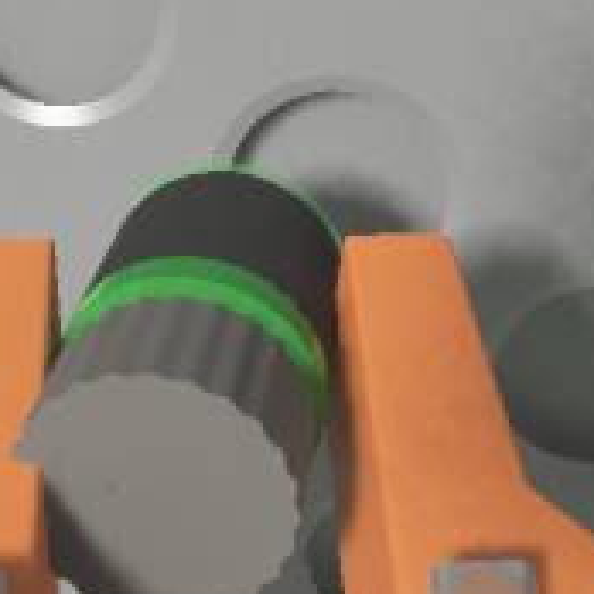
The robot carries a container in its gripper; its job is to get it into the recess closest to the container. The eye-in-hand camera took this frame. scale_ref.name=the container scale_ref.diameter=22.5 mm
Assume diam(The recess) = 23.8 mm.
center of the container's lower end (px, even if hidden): (232, 264)
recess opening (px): (334, 199)
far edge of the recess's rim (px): (307, 290)
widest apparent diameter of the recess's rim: 221 px
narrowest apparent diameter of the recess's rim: 199 px
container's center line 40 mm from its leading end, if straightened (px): (144, 524)
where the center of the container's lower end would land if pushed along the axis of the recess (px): (258, 185)
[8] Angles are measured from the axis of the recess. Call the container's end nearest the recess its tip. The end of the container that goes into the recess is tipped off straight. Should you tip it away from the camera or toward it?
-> toward
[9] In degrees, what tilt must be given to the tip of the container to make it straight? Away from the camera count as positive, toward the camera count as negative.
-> -3.5°
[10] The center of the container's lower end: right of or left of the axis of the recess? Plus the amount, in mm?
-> left, 8.3 mm
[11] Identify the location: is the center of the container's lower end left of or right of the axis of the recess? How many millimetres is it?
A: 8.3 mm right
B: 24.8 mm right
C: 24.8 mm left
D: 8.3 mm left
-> D
